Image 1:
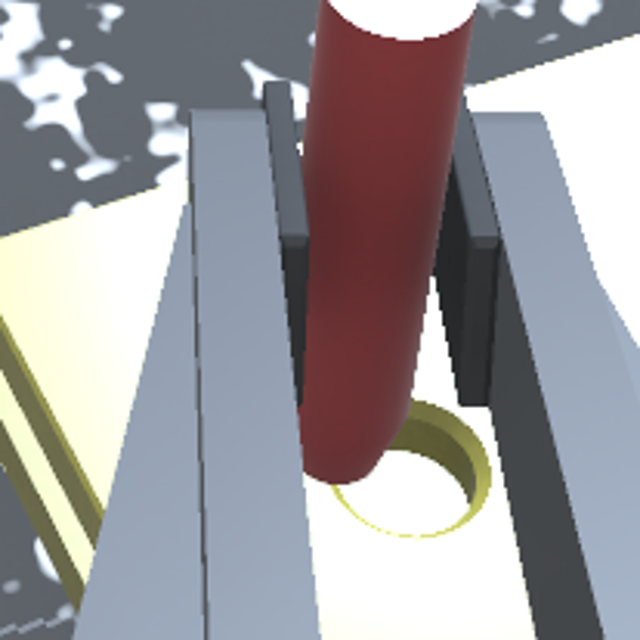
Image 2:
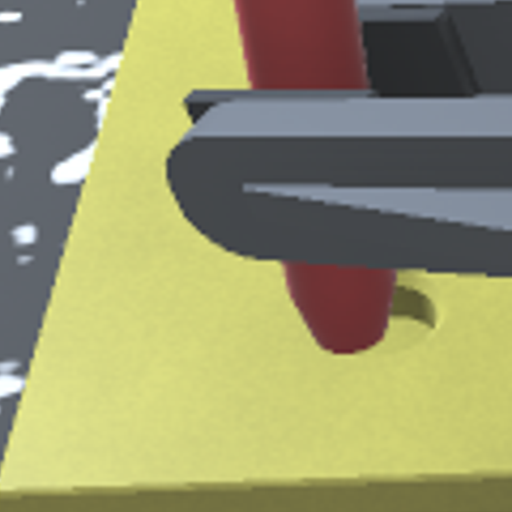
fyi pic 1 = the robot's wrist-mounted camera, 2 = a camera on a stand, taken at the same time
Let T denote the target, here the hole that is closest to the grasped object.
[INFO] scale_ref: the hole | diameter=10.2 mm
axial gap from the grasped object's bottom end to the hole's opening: 2.4 mm
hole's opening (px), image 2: (380, 312)
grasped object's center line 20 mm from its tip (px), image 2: (320, 149)
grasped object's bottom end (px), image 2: (350, 329)
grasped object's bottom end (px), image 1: (334, 446)
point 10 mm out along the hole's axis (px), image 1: (422, 372)
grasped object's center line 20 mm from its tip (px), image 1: (362, 250)
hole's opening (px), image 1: (407, 465)
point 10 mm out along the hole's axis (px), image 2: (367, 226)
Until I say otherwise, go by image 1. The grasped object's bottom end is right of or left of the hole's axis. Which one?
left
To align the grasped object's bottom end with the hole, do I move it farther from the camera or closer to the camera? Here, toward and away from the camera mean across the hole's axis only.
farther
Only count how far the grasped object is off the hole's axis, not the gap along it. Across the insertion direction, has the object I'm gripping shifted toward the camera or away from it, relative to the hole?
It has shifted toward the camera.
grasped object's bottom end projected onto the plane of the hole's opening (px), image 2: (353, 350)
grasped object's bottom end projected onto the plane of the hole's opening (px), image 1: (331, 468)
